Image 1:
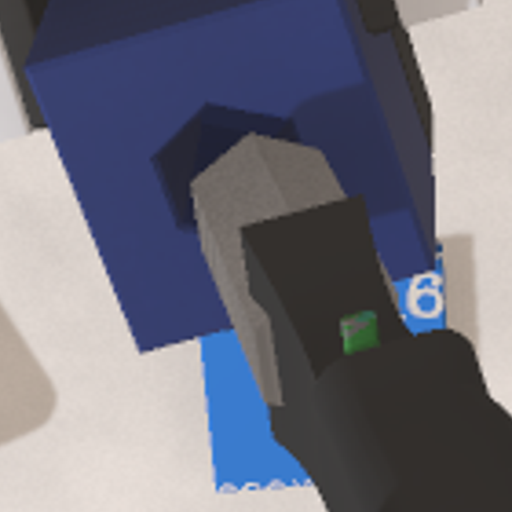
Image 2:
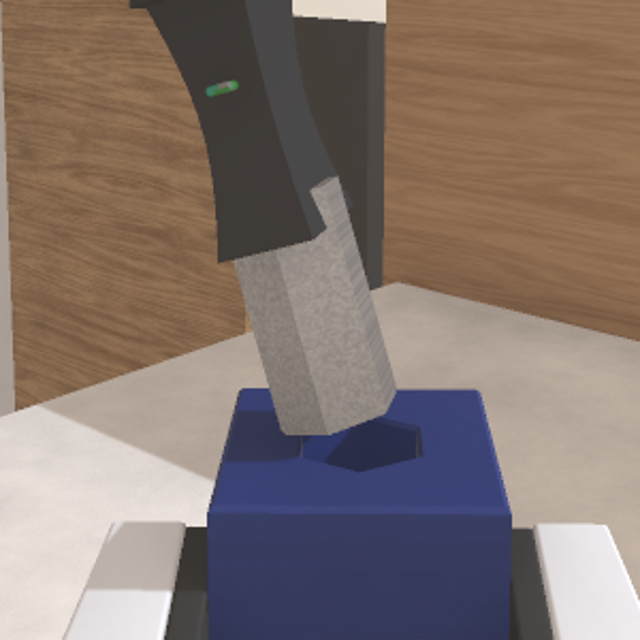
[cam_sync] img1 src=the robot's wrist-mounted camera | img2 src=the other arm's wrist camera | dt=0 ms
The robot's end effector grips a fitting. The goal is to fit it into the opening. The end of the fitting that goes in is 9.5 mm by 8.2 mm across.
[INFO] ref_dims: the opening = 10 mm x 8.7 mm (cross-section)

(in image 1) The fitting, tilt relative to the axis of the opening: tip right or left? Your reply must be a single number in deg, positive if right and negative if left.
-17

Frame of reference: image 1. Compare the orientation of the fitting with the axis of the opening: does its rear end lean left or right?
Right

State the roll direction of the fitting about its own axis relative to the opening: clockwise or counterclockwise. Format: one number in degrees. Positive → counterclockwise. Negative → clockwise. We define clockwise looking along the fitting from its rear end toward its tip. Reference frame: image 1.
-10

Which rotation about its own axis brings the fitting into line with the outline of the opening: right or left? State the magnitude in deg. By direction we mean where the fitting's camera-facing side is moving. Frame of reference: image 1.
10° left

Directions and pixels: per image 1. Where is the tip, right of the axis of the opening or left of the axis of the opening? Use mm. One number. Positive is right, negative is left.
2

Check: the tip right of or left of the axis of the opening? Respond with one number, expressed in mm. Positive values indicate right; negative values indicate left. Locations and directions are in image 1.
2
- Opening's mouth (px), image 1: (235, 174)
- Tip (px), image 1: (259, 195)
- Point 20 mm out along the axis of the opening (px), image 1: (207, 353)
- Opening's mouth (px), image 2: (359, 440)
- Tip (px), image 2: (341, 414)
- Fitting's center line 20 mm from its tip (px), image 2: (269, 158)
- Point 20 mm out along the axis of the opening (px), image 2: (360, 177)
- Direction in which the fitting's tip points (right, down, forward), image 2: [0.27, 0.96, 0.04]
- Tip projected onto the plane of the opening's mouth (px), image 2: (341, 434)
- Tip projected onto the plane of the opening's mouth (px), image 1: (261, 182)
